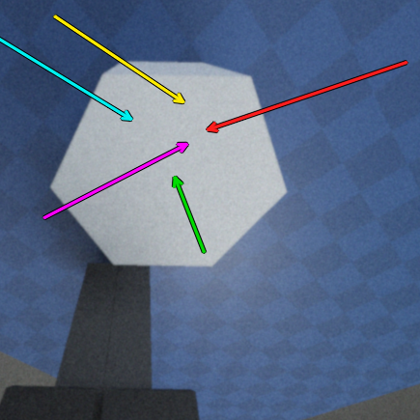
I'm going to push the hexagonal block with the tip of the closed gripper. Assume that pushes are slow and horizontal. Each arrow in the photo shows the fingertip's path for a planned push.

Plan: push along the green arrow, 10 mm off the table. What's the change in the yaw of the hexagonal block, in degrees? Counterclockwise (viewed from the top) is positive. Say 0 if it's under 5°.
0
